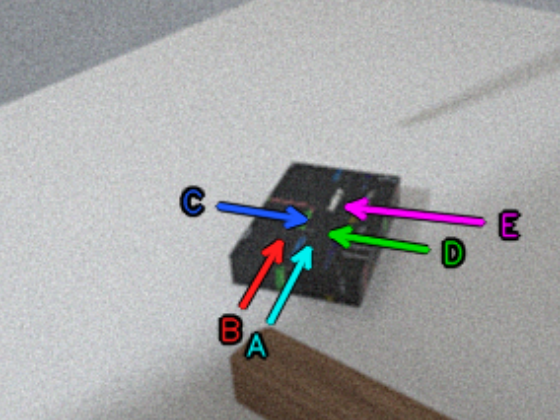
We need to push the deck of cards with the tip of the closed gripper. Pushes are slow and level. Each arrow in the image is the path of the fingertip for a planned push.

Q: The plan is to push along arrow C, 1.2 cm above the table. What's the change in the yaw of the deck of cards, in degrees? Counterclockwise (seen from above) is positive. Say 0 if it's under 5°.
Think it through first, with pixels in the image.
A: The push goes from [219, 206] to [303, 219].
In the image, it goes mostly right.
The center of mass is at [322, 226].
The push's line passes through the center of mass.
Pushing right, through the center of mass, slides it with almost no turn.
Answer: 0
